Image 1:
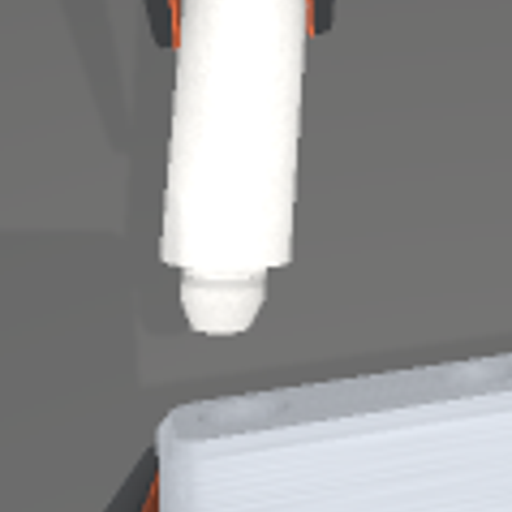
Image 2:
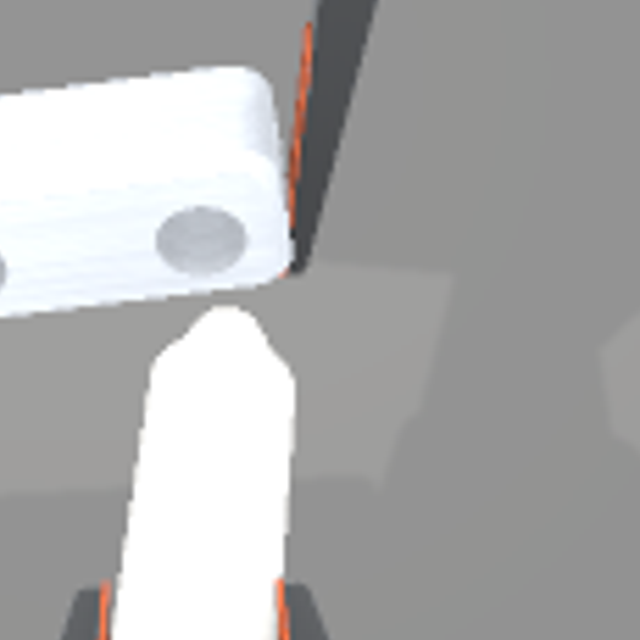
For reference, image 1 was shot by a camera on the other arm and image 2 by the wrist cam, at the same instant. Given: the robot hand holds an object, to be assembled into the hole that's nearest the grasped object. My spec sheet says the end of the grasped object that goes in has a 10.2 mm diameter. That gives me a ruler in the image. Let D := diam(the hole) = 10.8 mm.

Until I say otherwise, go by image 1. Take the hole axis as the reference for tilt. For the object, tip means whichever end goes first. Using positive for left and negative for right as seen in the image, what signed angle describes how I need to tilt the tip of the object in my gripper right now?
-7°

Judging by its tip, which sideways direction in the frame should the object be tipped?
Right

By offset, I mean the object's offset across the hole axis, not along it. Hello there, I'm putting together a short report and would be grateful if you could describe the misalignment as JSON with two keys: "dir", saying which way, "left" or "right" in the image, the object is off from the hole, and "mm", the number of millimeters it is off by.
{"dir": "left", "mm": 2}

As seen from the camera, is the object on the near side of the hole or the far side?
far

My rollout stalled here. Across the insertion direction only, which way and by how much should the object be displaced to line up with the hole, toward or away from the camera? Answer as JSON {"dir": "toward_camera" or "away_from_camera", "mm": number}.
{"dir": "toward_camera", "mm": 5}
